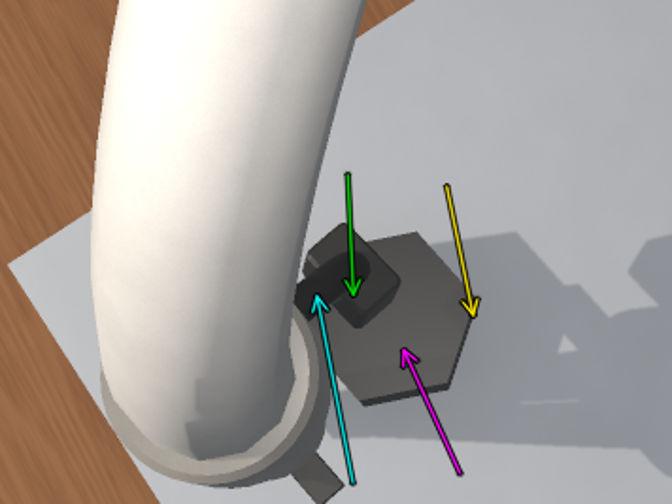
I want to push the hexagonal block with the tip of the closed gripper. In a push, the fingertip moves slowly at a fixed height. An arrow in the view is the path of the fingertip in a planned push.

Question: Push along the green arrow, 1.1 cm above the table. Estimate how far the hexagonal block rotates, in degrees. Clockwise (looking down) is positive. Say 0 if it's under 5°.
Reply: -21
